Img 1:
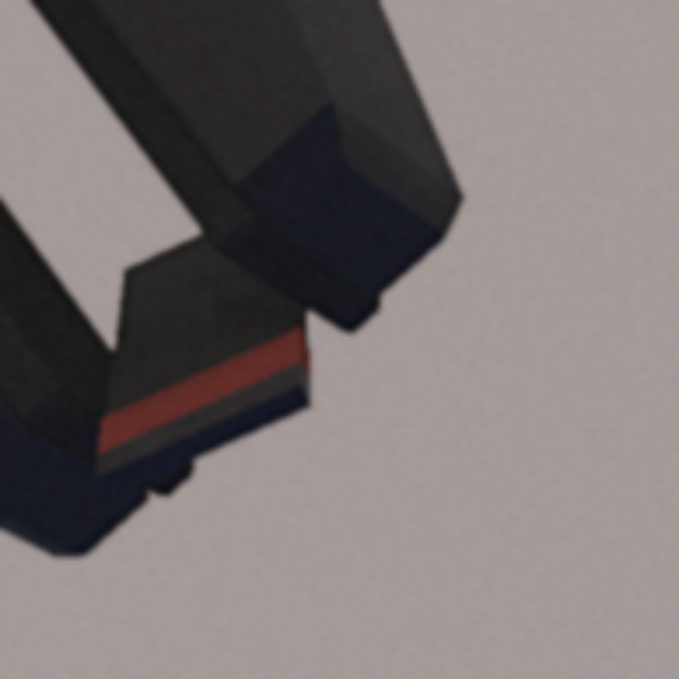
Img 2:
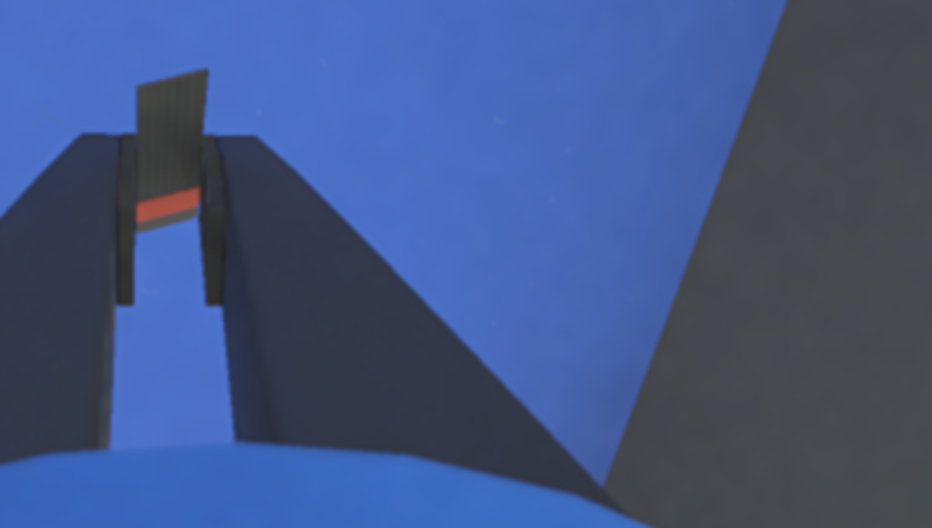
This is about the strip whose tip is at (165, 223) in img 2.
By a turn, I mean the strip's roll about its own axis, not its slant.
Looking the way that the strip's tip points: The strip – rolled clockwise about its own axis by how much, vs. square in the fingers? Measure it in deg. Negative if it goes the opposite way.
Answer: -17.3
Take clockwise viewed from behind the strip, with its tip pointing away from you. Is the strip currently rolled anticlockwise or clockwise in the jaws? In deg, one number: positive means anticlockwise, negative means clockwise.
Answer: +17.3
